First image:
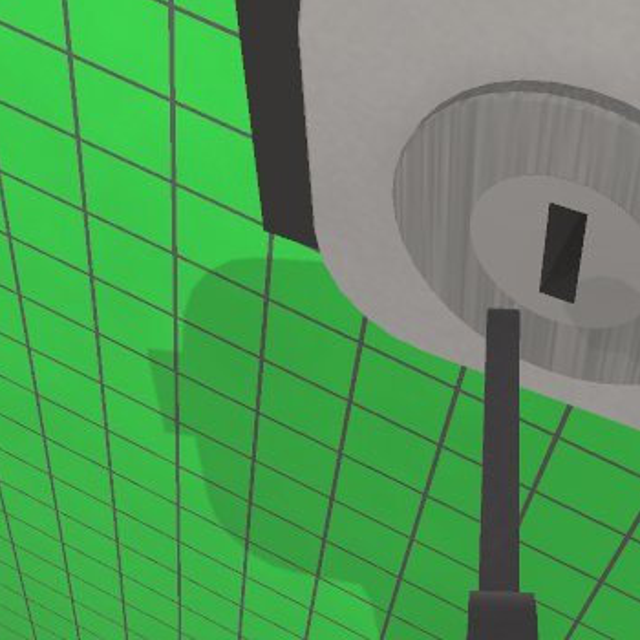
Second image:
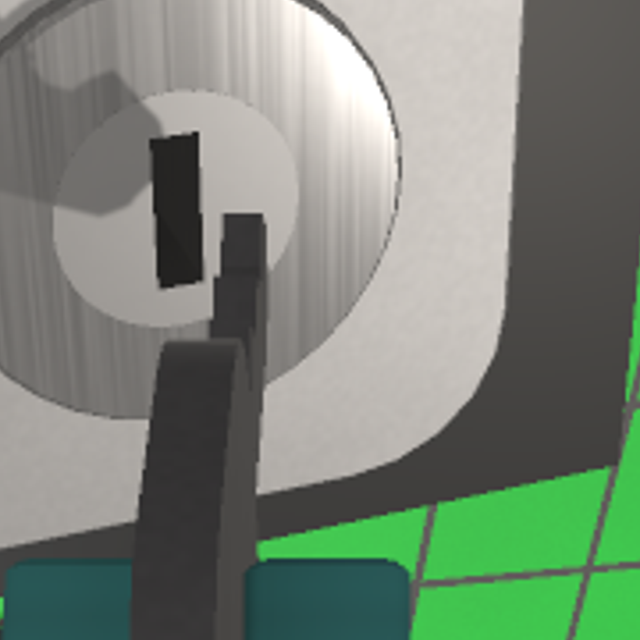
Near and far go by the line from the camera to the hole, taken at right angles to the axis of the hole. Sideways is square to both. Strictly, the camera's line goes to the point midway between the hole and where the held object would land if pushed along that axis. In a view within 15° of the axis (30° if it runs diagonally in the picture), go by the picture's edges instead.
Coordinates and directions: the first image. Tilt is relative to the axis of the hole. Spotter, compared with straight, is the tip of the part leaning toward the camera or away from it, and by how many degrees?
Away from the camera, 7°
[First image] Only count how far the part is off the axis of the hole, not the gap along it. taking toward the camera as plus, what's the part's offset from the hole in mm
-1.6 mm
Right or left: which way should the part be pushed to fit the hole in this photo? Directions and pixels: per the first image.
It should be pushed to the right.
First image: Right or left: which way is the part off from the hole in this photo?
It's off to the left.
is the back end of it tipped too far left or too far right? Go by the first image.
right
